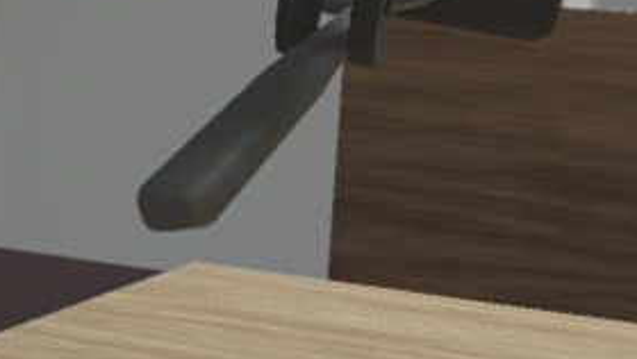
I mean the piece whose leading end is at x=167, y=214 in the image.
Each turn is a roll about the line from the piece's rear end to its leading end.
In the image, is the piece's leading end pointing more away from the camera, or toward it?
toward
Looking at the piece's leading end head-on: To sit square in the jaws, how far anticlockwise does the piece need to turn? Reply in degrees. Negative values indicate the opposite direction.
-13
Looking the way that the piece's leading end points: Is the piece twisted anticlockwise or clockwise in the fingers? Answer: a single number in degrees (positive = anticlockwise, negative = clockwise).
-13
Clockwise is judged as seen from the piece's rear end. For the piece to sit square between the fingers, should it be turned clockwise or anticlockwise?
anticlockwise
